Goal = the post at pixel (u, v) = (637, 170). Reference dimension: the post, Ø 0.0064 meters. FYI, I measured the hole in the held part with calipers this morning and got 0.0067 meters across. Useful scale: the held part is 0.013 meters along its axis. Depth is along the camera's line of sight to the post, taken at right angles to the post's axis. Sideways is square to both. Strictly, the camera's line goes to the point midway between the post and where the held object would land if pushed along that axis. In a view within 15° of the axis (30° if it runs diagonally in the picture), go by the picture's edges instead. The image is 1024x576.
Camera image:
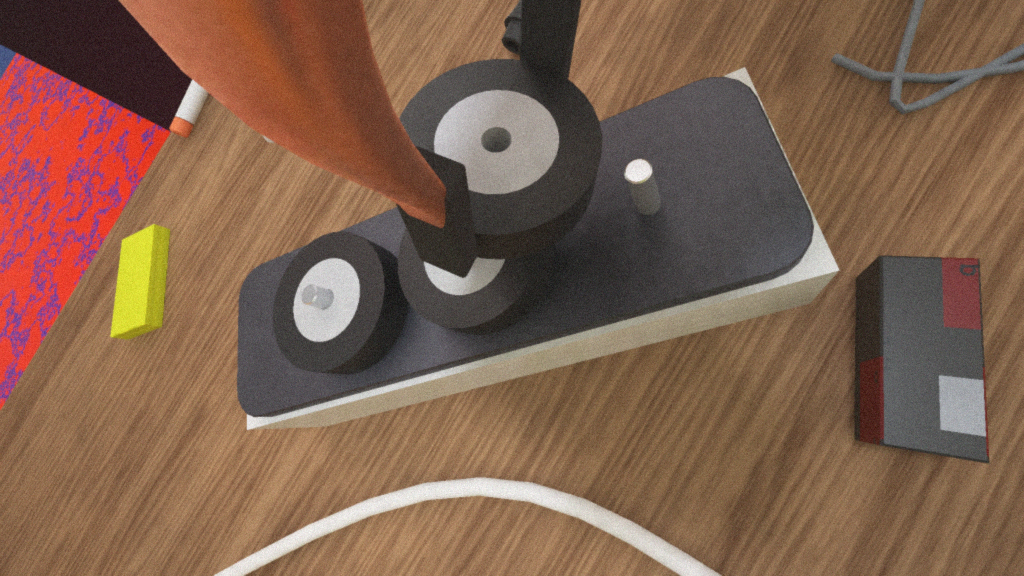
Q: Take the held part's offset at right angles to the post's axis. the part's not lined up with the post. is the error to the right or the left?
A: to the left
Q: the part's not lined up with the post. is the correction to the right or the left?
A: to the right
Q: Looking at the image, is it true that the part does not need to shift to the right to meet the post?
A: No
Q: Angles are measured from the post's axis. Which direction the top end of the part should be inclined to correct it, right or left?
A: It should be inclined to the left.
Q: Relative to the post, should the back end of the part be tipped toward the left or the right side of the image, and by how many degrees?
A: Toward the left side, 21 degrees
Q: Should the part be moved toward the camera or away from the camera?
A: toward the camera
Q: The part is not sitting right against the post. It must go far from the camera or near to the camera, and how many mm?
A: Near to the camera, by 14.4 mm.
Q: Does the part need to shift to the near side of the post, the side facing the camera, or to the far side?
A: near
